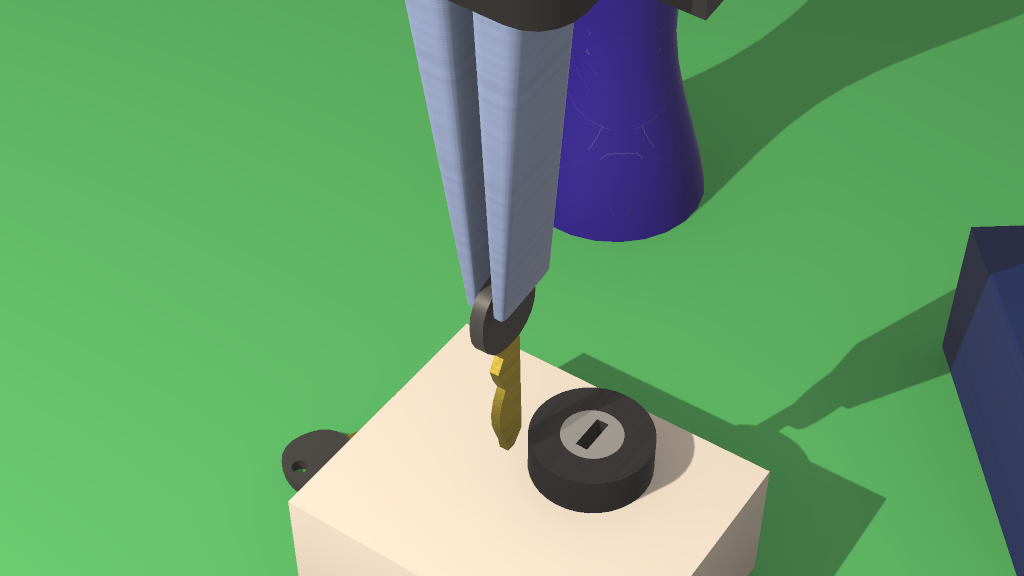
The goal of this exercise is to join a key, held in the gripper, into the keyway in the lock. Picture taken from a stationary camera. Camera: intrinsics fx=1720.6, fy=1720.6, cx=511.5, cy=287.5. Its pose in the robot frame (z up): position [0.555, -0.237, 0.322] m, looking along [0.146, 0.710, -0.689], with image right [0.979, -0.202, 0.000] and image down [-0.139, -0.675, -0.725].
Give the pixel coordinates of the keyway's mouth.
[592, 434]
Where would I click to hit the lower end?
[507, 445]
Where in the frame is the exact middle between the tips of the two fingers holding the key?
[509, 289]
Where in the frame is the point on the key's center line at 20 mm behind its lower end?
[505, 378]
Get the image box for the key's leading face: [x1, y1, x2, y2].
[499, 439, 514, 450]
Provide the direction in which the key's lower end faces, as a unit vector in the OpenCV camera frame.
[0.02, 0.75, 0.67]
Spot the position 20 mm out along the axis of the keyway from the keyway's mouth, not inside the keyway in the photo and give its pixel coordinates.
[595, 370]
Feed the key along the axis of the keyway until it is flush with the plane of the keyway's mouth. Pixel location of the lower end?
[507, 449]
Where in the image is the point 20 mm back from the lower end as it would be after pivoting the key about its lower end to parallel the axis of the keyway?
[506, 380]
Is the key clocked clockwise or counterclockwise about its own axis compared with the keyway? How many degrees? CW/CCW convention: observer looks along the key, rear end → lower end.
0°
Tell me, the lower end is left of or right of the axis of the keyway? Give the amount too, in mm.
left, 18 mm
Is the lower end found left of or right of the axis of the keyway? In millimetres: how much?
left, 18 mm
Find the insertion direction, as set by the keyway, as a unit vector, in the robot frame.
[0.00, 0.00, -1.00]
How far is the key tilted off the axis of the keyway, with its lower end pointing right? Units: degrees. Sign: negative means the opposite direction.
1
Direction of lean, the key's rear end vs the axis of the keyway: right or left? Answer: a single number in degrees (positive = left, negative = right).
1
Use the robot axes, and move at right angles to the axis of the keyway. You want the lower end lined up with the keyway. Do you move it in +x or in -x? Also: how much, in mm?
+x, 19 mm
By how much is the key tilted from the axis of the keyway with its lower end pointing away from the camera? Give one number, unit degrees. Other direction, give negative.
-2
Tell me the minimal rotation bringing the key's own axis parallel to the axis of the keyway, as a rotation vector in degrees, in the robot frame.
[2, 1, 0]
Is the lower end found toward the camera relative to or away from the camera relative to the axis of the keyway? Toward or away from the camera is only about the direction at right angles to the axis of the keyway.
toward
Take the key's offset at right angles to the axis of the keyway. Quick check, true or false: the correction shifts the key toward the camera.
False
